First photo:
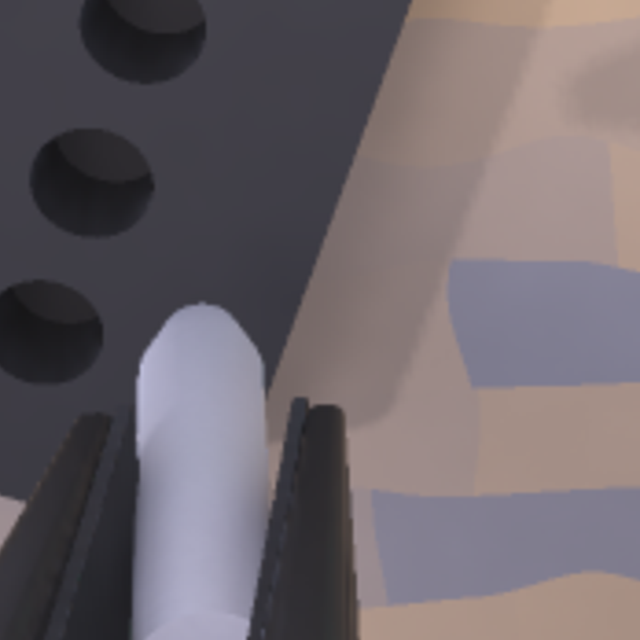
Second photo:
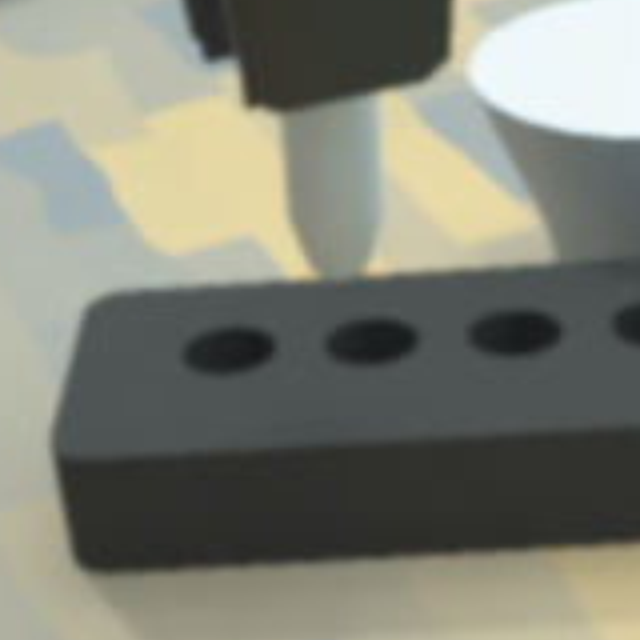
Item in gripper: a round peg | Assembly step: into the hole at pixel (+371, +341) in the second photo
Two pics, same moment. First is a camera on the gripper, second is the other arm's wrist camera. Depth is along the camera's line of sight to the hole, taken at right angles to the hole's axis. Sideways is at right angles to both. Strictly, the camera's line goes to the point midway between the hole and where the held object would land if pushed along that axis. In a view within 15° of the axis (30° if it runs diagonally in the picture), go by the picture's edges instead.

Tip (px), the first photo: (200, 337)
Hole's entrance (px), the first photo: (91, 183)
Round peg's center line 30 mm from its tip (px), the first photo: (204, 568)
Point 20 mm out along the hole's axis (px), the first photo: (44, 302)
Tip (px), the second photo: (339, 261)
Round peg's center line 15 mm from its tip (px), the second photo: (330, 122)
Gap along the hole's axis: 15.6 mm
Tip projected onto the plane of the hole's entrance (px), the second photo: (352, 402)
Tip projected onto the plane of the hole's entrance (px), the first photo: (225, 243)
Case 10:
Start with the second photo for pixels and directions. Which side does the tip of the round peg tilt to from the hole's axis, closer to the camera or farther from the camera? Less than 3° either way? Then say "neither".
Farther
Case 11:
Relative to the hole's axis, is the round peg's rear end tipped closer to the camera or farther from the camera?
Closer
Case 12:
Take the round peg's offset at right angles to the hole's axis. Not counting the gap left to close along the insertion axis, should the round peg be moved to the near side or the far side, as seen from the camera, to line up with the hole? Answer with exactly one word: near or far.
far
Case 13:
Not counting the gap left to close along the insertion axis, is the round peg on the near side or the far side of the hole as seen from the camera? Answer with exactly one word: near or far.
near
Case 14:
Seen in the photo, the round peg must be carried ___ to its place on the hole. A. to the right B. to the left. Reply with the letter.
A
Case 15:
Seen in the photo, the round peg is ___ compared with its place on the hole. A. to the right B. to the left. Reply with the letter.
B
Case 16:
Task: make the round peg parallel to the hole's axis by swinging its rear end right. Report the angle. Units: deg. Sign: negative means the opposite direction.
-2
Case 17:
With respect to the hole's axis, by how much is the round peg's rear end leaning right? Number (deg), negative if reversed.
+2
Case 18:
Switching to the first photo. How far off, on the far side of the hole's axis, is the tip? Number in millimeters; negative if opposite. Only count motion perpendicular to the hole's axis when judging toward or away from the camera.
+1.8
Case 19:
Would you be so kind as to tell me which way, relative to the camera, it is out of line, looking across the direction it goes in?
Away from the camera
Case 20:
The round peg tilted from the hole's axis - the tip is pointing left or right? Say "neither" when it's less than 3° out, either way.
Left
